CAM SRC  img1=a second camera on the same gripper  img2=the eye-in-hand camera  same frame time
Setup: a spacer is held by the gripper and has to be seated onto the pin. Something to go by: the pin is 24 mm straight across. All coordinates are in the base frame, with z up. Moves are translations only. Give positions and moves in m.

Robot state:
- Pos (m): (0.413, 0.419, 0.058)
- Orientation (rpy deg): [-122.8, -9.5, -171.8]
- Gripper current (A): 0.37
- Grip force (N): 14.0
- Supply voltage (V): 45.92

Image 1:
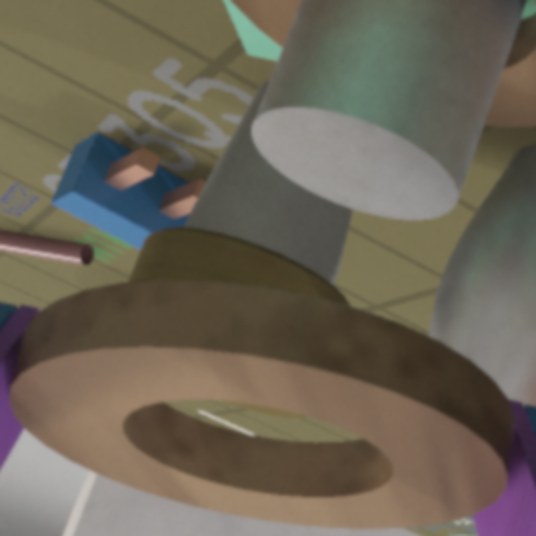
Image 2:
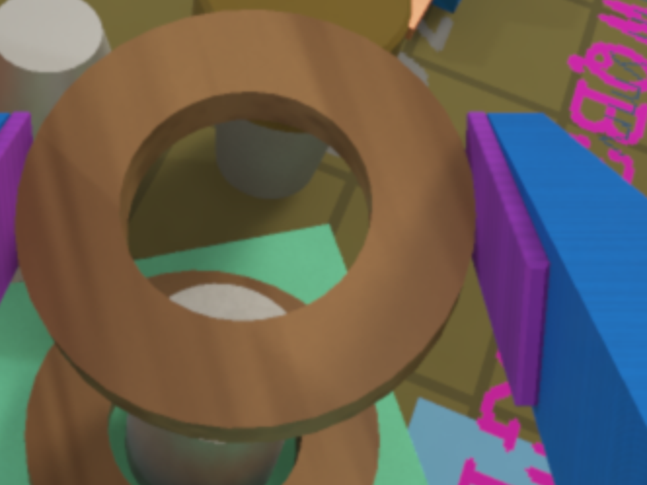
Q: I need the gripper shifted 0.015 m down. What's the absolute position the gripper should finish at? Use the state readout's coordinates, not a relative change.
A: (0.413, 0.419, 0.043)
